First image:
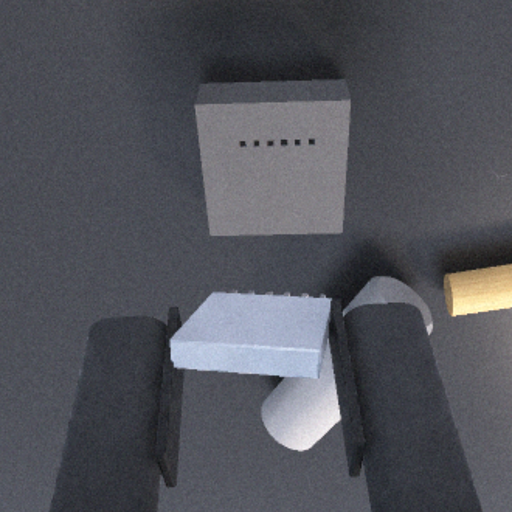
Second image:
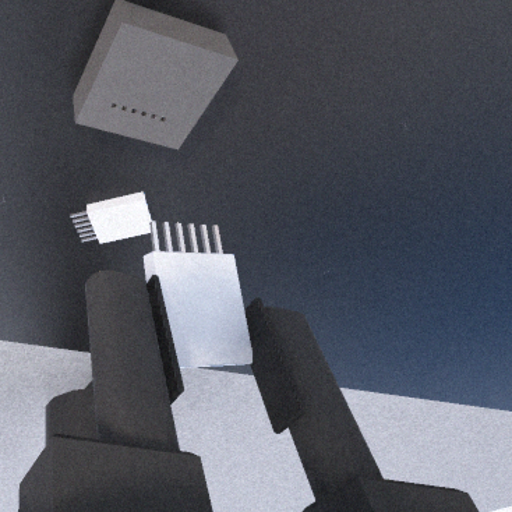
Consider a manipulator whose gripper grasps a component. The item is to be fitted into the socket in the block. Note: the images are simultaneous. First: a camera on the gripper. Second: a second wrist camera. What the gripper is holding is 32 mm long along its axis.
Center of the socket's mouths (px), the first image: (277, 143)
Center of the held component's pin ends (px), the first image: (278, 294)
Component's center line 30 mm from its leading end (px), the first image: (246, 353)
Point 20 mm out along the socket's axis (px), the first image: (277, 179)
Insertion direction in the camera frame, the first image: [0.01, -0.68, 0.74]
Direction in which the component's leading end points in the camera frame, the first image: [0.17, -0.36, 0.92]
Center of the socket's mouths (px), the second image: (139, 112)
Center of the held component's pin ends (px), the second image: (184, 223)
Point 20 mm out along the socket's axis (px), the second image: (148, 154)
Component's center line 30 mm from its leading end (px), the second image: (204, 355)
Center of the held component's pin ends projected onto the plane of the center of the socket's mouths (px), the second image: (149, 94)
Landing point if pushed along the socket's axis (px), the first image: (277, 171)
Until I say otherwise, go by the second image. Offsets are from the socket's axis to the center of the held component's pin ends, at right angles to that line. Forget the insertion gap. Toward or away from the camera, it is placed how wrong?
Too much toward the camera
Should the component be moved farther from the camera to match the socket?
Yes
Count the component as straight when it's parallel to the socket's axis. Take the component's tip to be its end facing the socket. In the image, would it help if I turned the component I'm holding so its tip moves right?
No
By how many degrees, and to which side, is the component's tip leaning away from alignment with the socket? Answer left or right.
5 degrees, right
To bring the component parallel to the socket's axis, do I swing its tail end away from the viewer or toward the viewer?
Toward
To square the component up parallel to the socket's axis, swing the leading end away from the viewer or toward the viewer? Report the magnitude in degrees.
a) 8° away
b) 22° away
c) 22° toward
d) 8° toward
b
